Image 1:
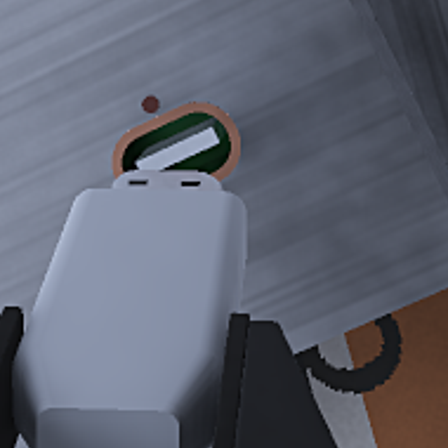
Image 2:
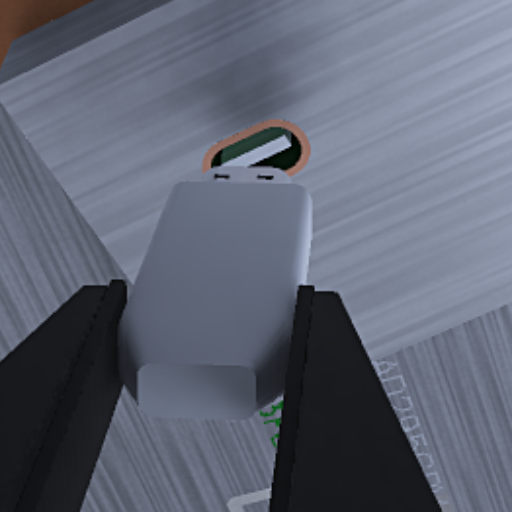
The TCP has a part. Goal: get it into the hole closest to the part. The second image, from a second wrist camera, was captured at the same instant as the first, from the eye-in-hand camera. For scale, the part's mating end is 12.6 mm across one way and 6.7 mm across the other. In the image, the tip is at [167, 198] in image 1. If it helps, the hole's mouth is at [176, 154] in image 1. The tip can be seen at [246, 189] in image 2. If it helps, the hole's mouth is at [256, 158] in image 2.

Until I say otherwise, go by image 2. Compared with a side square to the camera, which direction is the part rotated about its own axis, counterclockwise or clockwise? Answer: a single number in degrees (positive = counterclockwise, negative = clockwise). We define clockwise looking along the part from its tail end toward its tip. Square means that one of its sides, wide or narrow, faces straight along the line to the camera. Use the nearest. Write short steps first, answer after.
Across its tip, its midline runs from [199, 188] to [294, 190]
Square to the camera, that would run from [200, 178] to [293, 200]
So it's rolled about 13° counterclockwise
=> 13

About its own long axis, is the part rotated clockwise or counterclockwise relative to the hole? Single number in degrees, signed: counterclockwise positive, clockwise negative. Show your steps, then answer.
Across its tip, its midline runs from [199, 188] to [294, 190]
Matched to the hole, that would run from [204, 208] to [288, 170]
So it's rolled about 27° clockwise
=> -27

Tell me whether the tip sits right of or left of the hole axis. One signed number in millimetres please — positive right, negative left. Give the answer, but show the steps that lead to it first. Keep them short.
Tip at [246, 189], hole at [256, 158]
Gap along the axis ≈ 10.0 mm
Pushed straight in, it lands at [248, 146]
Its miss has a component of 8.1 px left
Scale that way ≈ 7.22 px/mm
Offset = 8.1 / 7.22 = 1.1 mm
=> -1.1

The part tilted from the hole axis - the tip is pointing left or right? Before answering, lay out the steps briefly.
Tip at [246, 189]
30 mm back along its center line: [215, 318]
If it were straight, that would be at [238, 354]
The difference has a component of 25.2 px left
At about 9.37 px/mm, that's 25.2 / 9.37 = 2.7 mm
Its tail end leans asin(2.7 / 30) = 5° that way, so its tip points right
=> Right

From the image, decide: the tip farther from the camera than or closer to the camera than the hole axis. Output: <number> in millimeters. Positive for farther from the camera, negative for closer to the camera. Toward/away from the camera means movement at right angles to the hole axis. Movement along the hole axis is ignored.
-1.9

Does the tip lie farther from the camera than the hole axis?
No

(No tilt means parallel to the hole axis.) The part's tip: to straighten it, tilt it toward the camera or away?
Toward, by 8°.
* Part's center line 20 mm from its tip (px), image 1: [144, 294]
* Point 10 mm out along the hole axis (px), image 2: [254, 201]
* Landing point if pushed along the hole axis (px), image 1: [184, 171]

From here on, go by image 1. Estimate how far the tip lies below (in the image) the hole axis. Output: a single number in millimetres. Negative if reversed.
1.9

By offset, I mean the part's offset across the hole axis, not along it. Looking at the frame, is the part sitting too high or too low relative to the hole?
Too low

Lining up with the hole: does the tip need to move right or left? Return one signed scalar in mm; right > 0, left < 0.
-1.0

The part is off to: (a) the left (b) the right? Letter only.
b
